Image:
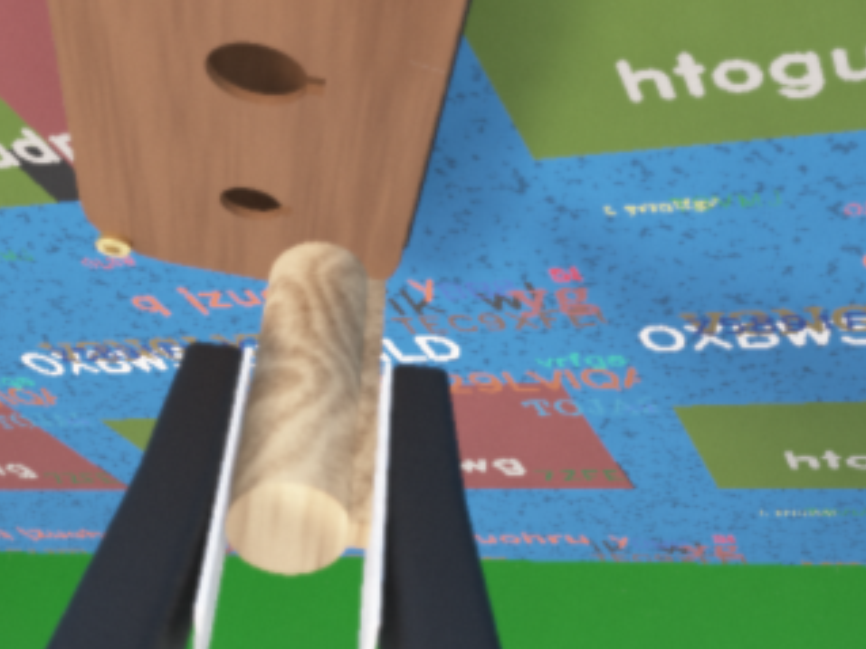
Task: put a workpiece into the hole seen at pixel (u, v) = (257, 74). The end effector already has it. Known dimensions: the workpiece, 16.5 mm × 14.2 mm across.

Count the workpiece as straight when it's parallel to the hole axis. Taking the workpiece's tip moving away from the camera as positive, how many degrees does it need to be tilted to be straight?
-28°

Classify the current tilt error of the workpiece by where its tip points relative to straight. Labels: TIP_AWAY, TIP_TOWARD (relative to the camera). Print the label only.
TIP_AWAY

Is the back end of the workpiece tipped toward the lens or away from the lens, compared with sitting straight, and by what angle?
Toward the lens, 28°

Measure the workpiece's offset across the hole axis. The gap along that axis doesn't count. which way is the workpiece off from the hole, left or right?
right

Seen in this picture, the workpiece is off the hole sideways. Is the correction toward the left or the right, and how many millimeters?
Toward the left, 15 mm

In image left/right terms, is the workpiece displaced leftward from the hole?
No

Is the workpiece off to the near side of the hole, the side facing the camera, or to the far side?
far

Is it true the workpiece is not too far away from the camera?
No
